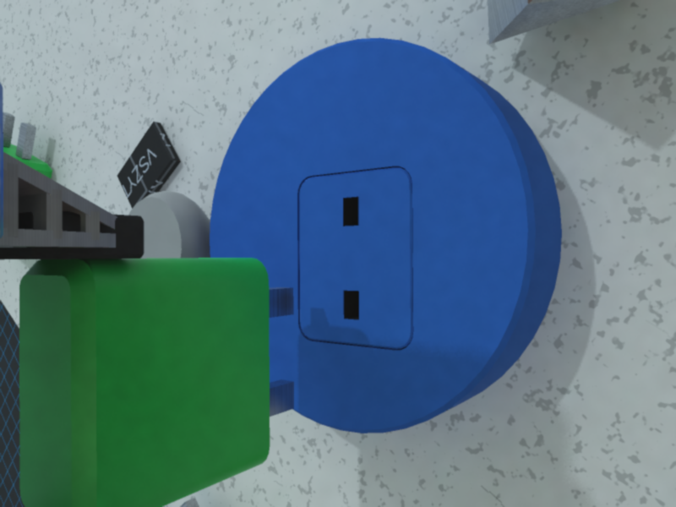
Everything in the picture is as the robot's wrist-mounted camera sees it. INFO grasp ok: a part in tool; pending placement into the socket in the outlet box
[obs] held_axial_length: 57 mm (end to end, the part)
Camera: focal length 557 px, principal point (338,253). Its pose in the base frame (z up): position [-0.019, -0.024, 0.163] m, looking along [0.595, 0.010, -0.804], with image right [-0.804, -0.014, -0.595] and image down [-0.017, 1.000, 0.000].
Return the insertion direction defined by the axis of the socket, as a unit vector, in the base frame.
[0.00, 0.00, -1.00]
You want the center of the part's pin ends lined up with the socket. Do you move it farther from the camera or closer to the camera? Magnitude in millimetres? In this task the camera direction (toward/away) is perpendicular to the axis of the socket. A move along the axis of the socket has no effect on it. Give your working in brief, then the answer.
Tip at (288,347), socket at (351,258)
Gap along the axis ≈ 8.1 mm
Pushed straight in, it lands at (310,342)
Its miss has a component of 49.8 px farther from the camera
Scale that way ≈ 3.27 px/mm
Offset = 49.8 / 3.27 = 15.2 mm
Answer: Closer, 15.2 mm
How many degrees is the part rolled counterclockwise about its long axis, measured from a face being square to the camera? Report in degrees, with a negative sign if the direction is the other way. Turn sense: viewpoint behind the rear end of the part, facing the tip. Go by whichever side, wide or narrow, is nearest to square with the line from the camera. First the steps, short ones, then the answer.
Across its tip, its midline runs from (288,287) to (289,406)
Square to the camera, that would run from (277,288) to (299,407)
So it's rolled about 14° clockwise
Answer: -14
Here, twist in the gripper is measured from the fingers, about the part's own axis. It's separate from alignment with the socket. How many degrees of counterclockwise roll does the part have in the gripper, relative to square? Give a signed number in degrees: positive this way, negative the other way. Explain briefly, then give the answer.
Across its tip, its midline runs from (288,287) to (289,406)
Square in the fingers, that would run from (288,287) to (289,406)
So it's rolled about 0°
Answer: 0
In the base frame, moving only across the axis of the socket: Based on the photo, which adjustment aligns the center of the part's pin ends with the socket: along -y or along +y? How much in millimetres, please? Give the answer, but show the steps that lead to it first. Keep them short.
Move down in the image ≈ -19.1 mm, along [-0.16, 0.99, 0.00]
Move farther from the camera ≈ -15.2 mm, along [0.99, 0.16, 0.00]
y: -19.1 × 0.99 + -15.2 × 0.16 = -21.3 mm
Answer: -y, 21.3 mm
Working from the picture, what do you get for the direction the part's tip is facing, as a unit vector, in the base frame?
[0.00, 0.00, -1.00]
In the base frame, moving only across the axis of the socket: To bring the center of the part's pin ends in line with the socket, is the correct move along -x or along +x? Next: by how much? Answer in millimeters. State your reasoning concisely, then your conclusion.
Move down in the image ≈ -19.1 mm, along [-0.16, 0.99, 0.00]
Move farther from the camera ≈ -15.2 mm, along [0.99, 0.16, 0.00]
x: -19.1 × -0.16 + -15.2 × 0.99 = -12.0 mm
Answer: -x, 12.0 mm
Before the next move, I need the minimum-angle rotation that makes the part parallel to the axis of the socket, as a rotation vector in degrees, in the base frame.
[0, 0, 0]
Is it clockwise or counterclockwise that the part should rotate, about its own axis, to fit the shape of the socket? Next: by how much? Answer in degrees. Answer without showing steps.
0°
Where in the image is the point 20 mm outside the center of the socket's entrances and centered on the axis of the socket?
(295,258)
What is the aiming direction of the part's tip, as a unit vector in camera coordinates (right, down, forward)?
[0.60, 0.00, 0.80]
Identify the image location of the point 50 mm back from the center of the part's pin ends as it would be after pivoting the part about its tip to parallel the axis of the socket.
(86,387)
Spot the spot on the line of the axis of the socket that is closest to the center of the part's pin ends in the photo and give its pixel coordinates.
(330,258)
